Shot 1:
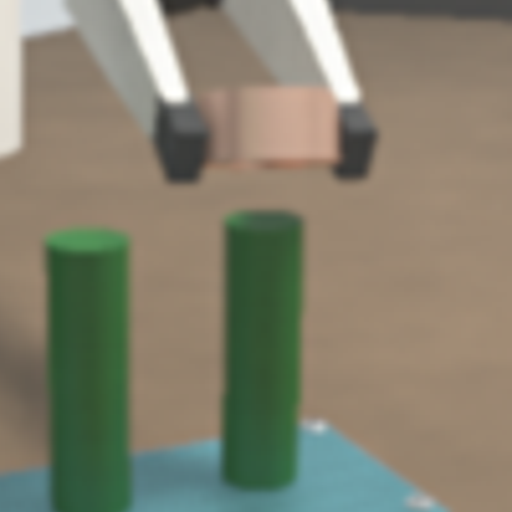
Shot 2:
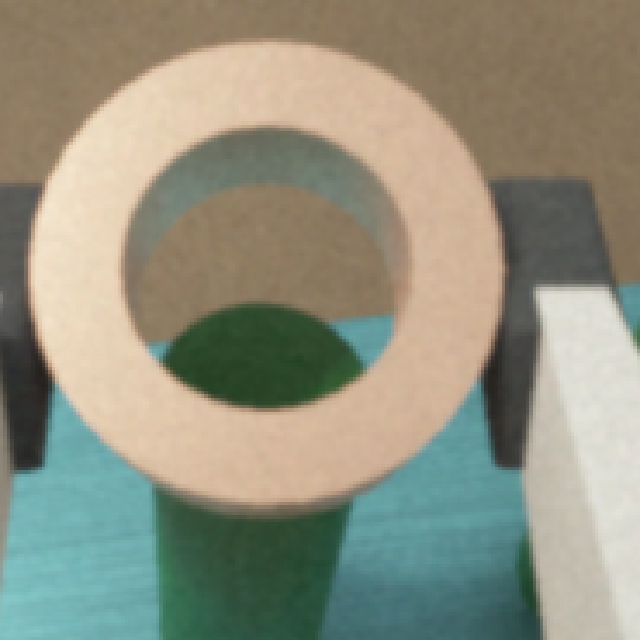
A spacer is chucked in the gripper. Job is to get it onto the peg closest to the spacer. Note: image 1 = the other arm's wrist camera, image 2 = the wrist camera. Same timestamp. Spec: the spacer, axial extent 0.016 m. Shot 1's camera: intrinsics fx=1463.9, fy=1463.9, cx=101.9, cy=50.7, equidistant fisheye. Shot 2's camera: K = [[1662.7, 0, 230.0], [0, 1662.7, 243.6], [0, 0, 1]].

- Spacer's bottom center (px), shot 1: (268, 165)
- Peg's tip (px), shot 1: (264, 219)
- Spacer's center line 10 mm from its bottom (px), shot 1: (267, 121)
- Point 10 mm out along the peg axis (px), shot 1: (264, 177)
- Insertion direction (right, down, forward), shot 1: [0.01, 0.99, 0.14]
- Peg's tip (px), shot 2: (261, 403)
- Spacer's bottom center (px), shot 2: (266, 308)
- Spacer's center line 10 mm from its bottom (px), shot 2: (266, 283)
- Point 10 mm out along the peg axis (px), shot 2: (266, 353)
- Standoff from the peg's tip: 13.2 mm
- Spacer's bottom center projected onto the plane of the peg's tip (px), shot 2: (259, 378)
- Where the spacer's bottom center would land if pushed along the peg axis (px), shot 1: (268, 221)
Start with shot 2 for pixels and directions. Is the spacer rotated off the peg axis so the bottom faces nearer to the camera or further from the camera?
Further
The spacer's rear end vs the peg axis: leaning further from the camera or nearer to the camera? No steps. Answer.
Nearer
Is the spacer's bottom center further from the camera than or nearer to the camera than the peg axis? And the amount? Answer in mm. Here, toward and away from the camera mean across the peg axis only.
2.3 mm further
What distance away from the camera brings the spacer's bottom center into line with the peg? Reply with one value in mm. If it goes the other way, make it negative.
-2.3
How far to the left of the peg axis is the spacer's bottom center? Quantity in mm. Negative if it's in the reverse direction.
0.4
